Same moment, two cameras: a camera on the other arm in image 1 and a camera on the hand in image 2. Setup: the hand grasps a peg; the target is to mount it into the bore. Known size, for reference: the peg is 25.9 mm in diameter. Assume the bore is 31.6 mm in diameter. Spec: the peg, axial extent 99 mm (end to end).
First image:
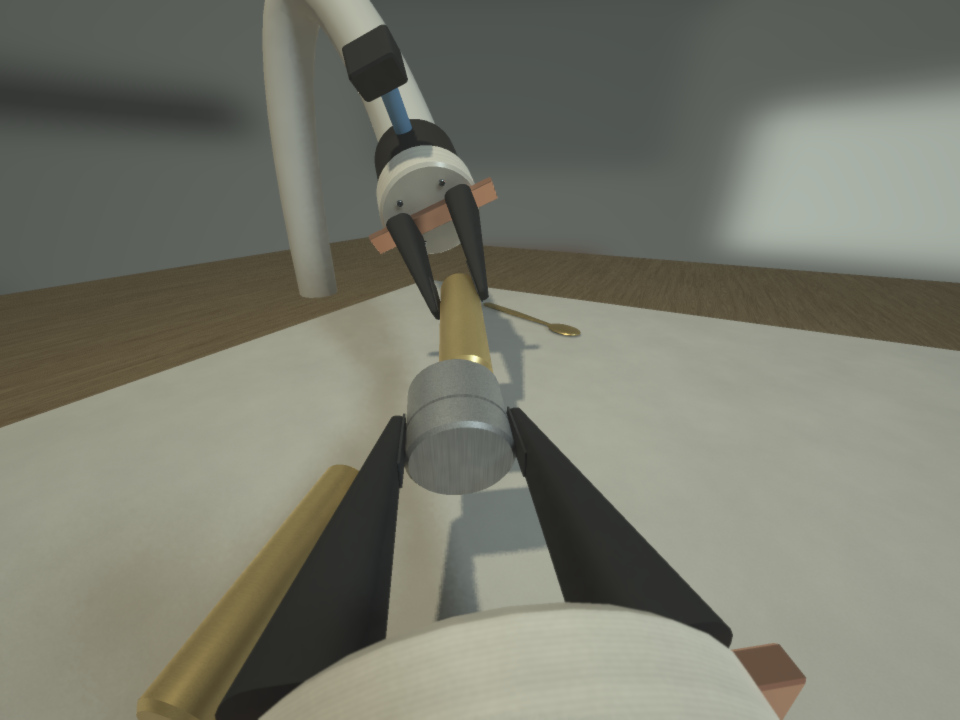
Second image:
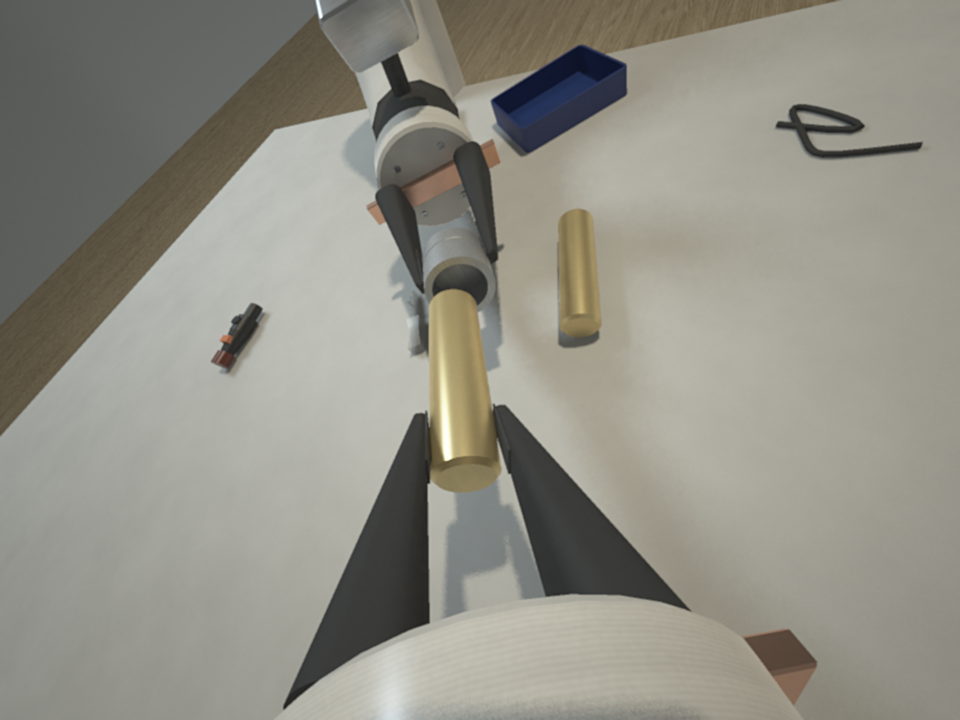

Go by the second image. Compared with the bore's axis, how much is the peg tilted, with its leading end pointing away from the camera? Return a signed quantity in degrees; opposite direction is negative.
-1
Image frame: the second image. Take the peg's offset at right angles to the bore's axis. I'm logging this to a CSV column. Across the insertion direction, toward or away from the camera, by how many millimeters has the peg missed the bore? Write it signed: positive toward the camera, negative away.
-3
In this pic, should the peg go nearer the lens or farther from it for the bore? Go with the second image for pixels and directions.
Nearer
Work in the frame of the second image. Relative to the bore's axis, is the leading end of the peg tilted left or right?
right
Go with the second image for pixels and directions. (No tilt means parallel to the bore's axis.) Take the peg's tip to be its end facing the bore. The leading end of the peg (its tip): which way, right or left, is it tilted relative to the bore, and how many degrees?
Right, 2°
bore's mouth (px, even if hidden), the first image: [454, 396]
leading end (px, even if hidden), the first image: [466, 380]
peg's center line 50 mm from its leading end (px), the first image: [462, 325]
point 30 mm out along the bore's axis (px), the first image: [450, 356]
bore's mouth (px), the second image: [460, 289]
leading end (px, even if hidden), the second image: [452, 307]
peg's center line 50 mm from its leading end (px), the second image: [458, 376]
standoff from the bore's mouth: 12 mm
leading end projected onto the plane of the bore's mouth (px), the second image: [451, 294]
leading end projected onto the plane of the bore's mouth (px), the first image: [468, 397]
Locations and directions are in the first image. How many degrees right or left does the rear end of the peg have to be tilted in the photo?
3° left.
